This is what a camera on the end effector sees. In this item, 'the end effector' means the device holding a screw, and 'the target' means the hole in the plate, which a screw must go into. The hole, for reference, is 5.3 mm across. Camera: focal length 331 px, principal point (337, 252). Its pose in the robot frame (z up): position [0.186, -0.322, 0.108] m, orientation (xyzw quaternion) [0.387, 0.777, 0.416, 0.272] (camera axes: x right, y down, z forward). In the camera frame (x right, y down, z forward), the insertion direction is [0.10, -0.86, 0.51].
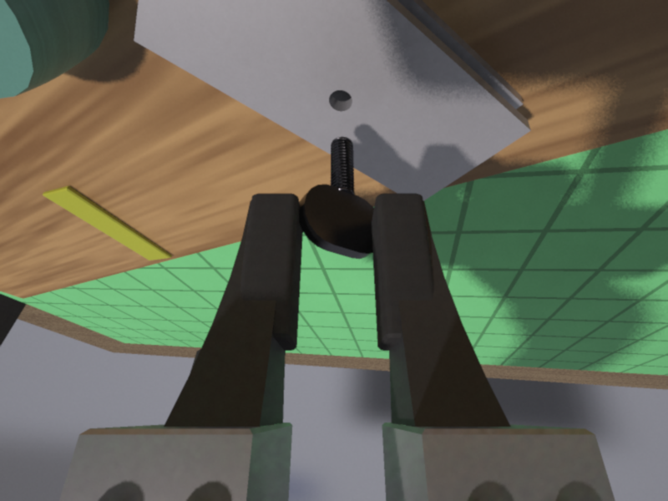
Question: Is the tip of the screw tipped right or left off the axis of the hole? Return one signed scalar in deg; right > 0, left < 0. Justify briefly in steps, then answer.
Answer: Tip at (342, 144)
20 mm back along its center line: (342, 222)
If it were straight, that would be at (332, 217)
The difference has a component of 11.3 px right
At about 5.24 px/mm, that's 11.3 / 5.24 = 2.2 mm
Its tail end leans asin(2.2 / 20) = 6° that way, so its tip points left
Answer: -6

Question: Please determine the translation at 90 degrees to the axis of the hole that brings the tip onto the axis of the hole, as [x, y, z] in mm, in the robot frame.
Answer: [-2.2, -3.0, 0.0]

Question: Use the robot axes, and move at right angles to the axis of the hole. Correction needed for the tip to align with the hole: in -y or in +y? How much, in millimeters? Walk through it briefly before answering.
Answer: Move right ≈ -1.7 mm, along [-0.46, 0.89, 0.00]
Move away from the camera ≈ -3.3 mm, along [0.89, 0.46, 0.00]
y: -1.7 × 0.89 + -3.3 × 0.46 = -3.0 mm
Answer: -y, 3.0 mm

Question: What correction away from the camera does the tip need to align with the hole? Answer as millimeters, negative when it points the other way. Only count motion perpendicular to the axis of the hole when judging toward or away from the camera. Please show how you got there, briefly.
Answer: Tip at (342, 144), hole at (340, 101)
Gap along the axis ≈ 10.0 mm
Pushed straight in, it lands at (346, 114)
Its miss has a component of 12.8 px away from the camera
Scale that way ≈ 3.82 px/mm
Offset = 12.8 / 3.82 = 3.4 mm
Answer: -3.4

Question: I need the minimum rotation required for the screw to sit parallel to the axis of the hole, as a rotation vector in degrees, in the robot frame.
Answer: [7, 0, 0]

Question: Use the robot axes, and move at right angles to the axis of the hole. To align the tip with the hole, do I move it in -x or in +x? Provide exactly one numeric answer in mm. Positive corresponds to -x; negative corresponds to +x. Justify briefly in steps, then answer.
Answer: Move right ≈ -1.7 mm, along [-0.46, 0.89, 0.00]
Move away from the camera ≈ -3.3 mm, along [0.89, 0.46, 0.00]
x: -1.7 × -0.46 + -3.3 × 0.89 = -2.2 mm
Answer: 2.2

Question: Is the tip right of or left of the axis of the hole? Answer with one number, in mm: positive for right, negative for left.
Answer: 1.7

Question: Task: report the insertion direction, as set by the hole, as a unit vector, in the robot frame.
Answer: [0.00, 0.00, -1.00]

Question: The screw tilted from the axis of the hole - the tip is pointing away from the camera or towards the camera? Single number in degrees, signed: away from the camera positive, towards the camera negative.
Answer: -4

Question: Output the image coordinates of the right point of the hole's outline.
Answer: (352, 102)

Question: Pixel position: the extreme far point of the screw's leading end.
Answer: (340, 152)

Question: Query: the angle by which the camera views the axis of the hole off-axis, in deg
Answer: 35°

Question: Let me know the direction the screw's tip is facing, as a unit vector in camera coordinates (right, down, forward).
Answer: [0.00, -0.90, 0.44]

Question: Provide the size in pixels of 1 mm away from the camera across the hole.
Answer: 4.0

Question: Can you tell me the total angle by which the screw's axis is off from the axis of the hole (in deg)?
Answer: 7°
